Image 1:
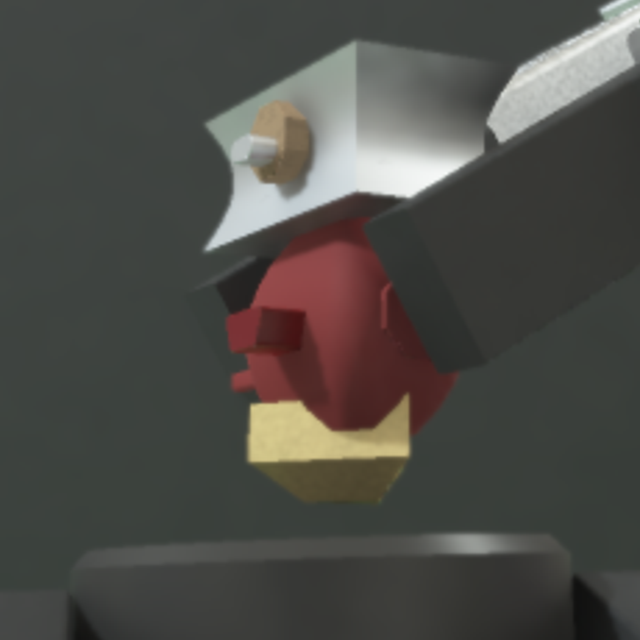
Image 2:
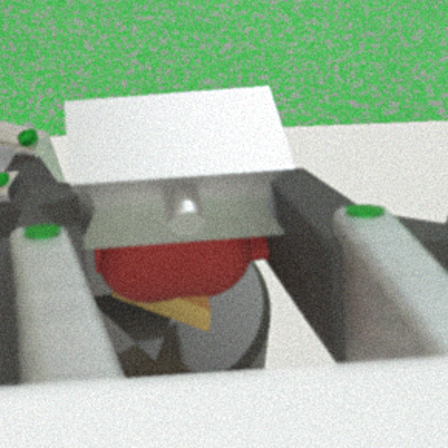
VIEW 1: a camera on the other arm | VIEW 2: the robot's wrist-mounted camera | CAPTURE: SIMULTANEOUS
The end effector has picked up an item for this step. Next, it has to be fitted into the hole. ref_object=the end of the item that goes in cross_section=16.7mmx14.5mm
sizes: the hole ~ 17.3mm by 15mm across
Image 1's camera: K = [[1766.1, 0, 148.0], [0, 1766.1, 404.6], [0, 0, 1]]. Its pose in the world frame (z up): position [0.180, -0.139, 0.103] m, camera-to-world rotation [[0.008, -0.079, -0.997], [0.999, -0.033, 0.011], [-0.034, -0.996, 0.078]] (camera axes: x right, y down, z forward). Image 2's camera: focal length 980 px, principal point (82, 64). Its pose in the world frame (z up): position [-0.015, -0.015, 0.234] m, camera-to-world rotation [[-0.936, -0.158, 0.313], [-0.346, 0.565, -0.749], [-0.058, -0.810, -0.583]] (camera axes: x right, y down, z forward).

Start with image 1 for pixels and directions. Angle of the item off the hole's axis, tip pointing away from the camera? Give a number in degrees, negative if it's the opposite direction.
0
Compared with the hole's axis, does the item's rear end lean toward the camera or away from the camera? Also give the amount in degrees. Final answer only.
0°
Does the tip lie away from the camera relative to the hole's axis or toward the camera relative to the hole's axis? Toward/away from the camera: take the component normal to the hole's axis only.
Away
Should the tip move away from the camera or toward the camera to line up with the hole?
Toward
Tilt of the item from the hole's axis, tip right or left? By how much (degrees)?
Left, 2°
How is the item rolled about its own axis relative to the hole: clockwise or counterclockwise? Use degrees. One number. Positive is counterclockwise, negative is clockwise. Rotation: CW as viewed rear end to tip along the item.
23
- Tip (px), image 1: (353, 502)
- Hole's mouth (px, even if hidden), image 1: (359, 543)
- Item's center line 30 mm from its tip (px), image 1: (352, 185)
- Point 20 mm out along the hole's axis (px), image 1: (349, 322)
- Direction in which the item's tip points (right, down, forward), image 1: [-0.01, 0.99, -0.11]
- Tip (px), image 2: (171, 305)
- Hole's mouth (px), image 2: (141, 312)
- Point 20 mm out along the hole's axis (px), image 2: (142, 228)
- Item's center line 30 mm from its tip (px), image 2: (173, 176)
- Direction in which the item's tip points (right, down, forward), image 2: [0.05, 0.78, 0.63]
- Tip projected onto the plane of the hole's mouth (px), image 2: (170, 321)
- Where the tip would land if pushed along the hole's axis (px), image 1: (355, 544)
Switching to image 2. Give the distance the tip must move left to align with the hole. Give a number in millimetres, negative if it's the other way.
4.9
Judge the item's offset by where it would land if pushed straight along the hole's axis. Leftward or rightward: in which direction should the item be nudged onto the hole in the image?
Leftward
